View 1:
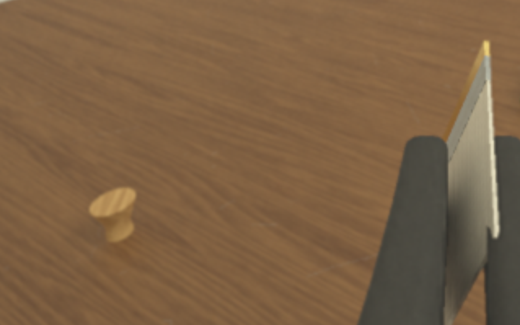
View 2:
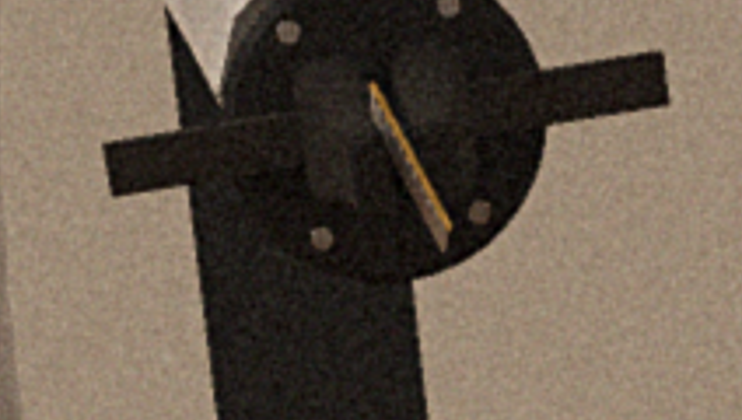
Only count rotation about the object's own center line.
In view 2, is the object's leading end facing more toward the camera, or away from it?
toward
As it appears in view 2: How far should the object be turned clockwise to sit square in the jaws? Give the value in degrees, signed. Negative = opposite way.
19
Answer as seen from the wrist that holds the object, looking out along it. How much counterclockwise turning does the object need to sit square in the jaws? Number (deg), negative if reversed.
19
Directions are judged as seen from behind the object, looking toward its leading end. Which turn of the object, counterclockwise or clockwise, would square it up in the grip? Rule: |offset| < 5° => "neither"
counterclockwise
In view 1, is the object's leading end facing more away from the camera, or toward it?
away
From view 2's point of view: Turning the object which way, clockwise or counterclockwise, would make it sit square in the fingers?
clockwise
